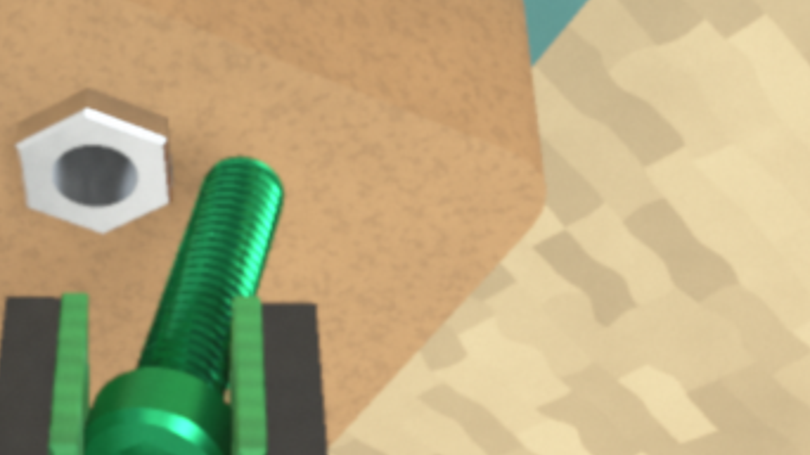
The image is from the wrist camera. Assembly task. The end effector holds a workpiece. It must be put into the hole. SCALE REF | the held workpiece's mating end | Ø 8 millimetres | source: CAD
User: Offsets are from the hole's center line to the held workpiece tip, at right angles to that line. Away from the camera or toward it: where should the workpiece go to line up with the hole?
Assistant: Away from it

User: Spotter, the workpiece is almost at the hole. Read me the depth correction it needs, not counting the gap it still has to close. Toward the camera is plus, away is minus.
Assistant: -7 mm

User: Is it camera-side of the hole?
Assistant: Yes.

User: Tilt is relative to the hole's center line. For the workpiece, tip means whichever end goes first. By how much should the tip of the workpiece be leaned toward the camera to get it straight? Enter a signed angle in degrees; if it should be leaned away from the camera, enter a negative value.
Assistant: 10°

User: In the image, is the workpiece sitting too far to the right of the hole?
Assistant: Yes

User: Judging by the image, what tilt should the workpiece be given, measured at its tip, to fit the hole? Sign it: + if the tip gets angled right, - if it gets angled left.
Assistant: -11°

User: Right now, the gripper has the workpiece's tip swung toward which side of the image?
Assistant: Right

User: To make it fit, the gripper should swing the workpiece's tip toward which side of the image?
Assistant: Left
